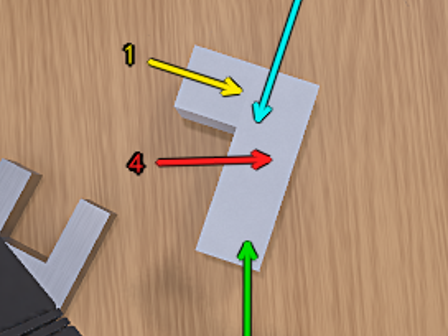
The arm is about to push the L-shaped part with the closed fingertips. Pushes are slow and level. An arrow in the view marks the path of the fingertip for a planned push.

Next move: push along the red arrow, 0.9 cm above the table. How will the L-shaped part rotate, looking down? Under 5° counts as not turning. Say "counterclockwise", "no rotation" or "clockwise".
counterclockwise
